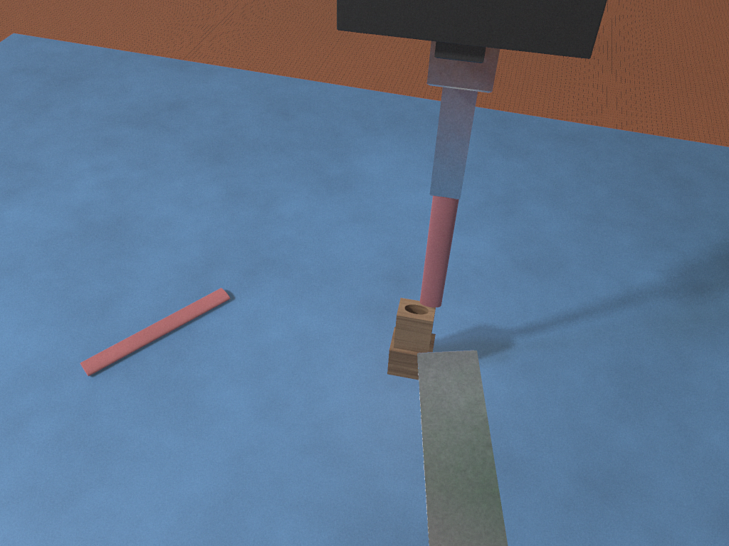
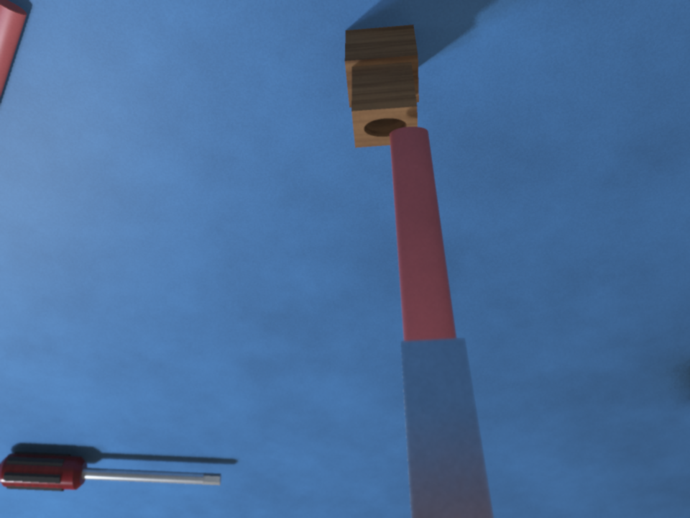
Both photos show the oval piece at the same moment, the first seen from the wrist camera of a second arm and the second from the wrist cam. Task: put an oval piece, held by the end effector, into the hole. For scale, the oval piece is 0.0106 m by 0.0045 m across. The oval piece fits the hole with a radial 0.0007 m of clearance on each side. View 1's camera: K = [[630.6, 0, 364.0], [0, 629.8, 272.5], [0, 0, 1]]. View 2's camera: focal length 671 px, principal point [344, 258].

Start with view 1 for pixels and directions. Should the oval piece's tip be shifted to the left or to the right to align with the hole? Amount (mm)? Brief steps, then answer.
Tip at [430, 303], hole at [416, 309]
Gap along the axis ≈ 4.8 mm
Pushed straight in, it lands at [429, 310]
Its miss has a component of 12.9 px to the right
Scale that way ≈ 2.04 px/mm
Offset = 12.9 / 2.04 = 6.3 mm
Answer: 6.3 mm left

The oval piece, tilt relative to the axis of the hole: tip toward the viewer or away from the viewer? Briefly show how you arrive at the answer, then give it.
If it were straight, the oval piece would be seen about 42° from end-on
It's seen about 38° from end-on
Its rear end leans 42 - 38 = 4° toward the viewer, so its tip points away from the viewer
Answer: away
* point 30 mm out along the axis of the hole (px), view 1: [421, 266]
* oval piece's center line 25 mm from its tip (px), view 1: [435, 270]
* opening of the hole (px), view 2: [385, 127]
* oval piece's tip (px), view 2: [408, 132]
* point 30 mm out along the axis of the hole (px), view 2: [389, 193]
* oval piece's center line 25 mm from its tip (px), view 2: [415, 193]
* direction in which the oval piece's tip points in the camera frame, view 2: [0.00, -0.73, 0.69]
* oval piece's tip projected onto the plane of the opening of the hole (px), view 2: [407, 123]
